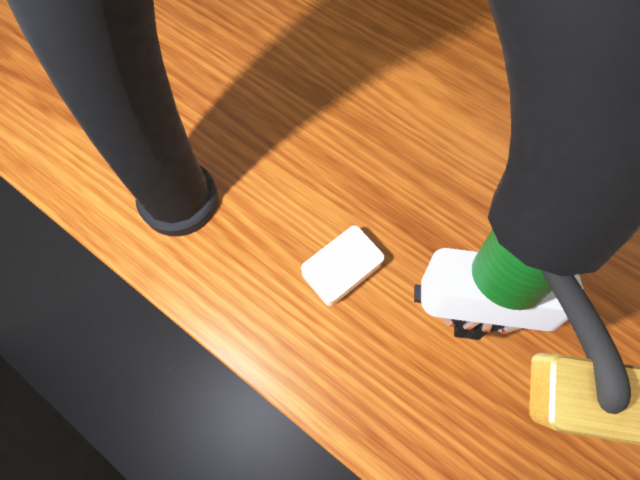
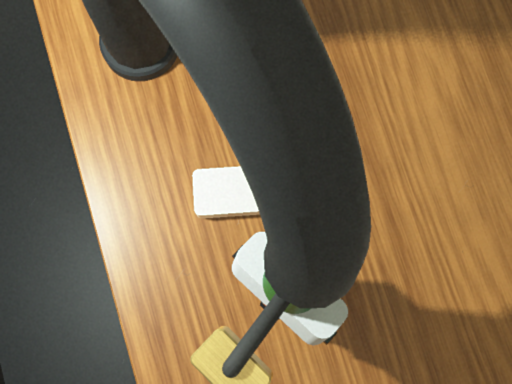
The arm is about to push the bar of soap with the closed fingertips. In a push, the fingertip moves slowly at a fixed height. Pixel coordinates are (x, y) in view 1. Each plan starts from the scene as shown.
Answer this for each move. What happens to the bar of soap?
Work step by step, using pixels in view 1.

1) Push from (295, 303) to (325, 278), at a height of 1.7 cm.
Center of mass: (342, 265)
The line of the push goes through the center of mass.
That leaves almost no lever to turn it.
Answer: It slides along with almost no turn.

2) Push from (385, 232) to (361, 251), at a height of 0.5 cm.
Center of mass: (342, 265)
The line of the push goes through the center of mass.
That leaves almost no lever to turn it.
Answer: It slides along with almost no turn.
